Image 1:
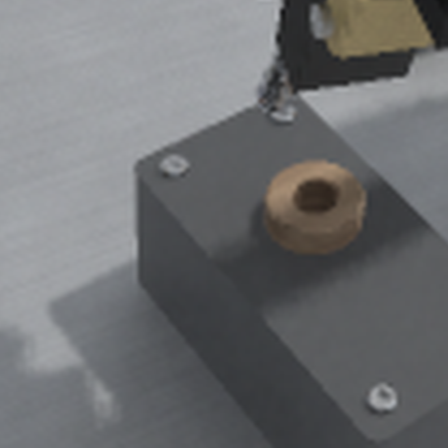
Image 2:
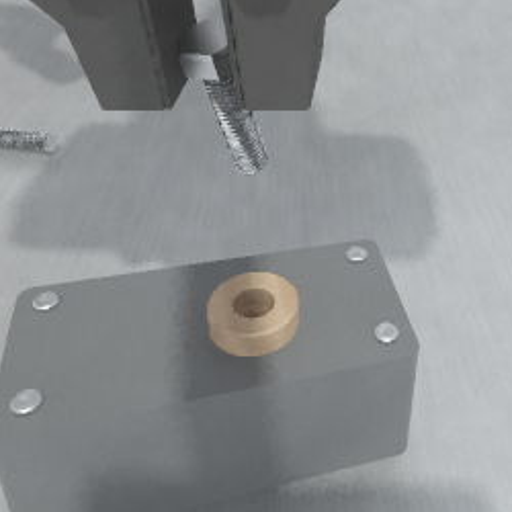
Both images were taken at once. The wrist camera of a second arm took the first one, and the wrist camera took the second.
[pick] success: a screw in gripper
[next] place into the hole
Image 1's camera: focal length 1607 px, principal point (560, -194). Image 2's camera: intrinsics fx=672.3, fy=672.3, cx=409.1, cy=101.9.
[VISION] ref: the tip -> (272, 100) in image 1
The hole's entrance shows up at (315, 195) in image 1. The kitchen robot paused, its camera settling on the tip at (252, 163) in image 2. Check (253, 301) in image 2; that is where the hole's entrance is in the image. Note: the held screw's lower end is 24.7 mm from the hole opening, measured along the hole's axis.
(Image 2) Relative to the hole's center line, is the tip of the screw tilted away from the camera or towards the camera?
away
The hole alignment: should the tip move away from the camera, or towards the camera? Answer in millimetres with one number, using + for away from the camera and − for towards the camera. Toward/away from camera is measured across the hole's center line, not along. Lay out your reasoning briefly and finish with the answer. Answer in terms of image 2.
Image 2: tip at (252, 163), hole at (253, 301)
Image 1: tip at (272, 100), hole at (315, 195)
Let g be the gap along the axis, d the offset away from image 2's camera, and s the offset to the right in image 2
s ≈ 0.6 mm
In image 2 it looks 23.6 mm out along the axis: 0.72 g + 0.69 d = 23.6
In image 1 it looks 14.3 mm out along the axis: 0.69 g - 0.38 d + 0.61 s = 14.3
Solving: g = 24.8 mm, d = 8.3 mm
=> -8.3
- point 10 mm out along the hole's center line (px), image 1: (317, 151)
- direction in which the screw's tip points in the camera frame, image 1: [-0.43, 0.76, 0.50]
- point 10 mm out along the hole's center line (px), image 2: (252, 258)
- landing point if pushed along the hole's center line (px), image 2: (255, 269)
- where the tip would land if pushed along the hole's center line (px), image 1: (268, 212)
